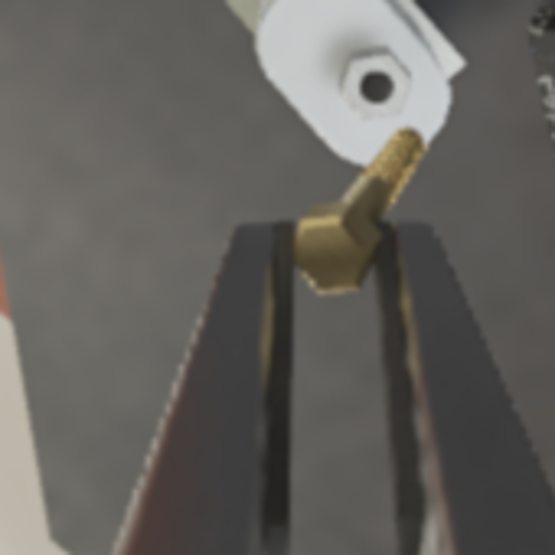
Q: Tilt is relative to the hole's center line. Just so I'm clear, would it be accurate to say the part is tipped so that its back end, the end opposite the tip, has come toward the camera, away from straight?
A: Yes
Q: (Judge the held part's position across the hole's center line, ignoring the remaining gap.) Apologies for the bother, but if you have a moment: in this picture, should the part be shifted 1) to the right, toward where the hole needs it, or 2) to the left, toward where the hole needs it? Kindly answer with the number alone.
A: 2
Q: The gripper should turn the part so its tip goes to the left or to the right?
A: So the tip goes to the left.
